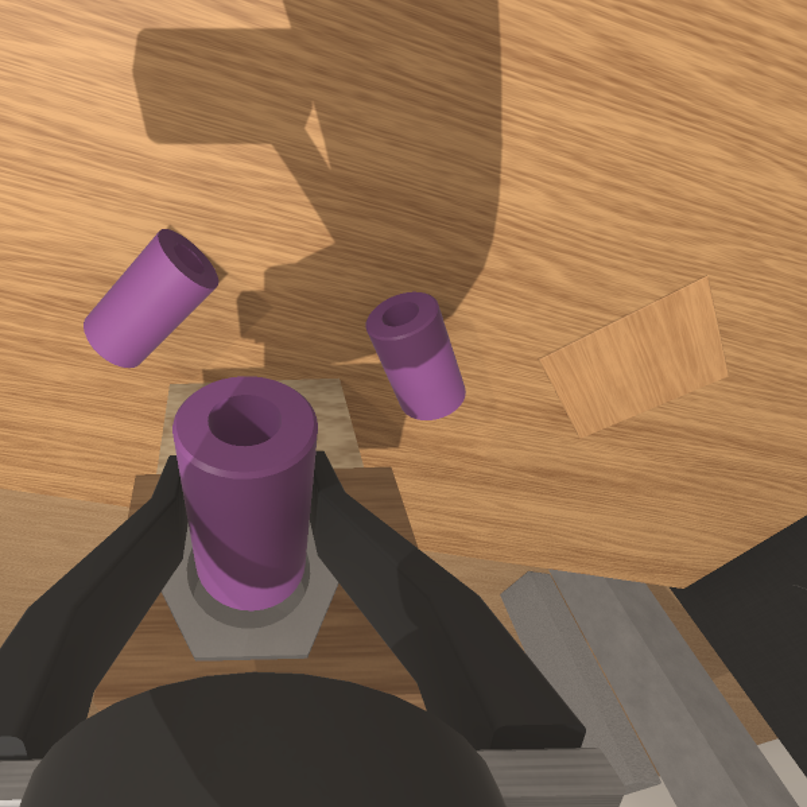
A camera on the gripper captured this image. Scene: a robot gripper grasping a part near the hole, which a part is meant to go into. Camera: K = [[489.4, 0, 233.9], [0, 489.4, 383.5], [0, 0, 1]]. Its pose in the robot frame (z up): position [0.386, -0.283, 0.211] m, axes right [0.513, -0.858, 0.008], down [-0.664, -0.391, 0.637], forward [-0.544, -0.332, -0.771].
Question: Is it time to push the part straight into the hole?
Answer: Yes. It's lined up and straight, so slide it straight in.

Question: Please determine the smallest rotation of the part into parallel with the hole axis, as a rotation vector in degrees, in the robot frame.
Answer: [0, 0, 0]

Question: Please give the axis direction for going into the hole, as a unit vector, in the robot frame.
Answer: [-0.84, -0.55, 0.00]

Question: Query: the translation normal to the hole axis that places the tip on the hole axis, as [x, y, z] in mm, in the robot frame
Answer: [-0.5, 0.7, 1.6]
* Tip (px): [250, 556]
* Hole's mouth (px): [248, 565]
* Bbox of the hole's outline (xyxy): [187, 514, 310, 628]
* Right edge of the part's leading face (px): [305, 554]
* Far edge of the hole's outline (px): [246, 514]
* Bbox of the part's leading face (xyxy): [195, 510, 305, 610]
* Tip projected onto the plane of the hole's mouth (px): [250, 561]
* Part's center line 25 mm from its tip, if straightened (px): [248, 513]
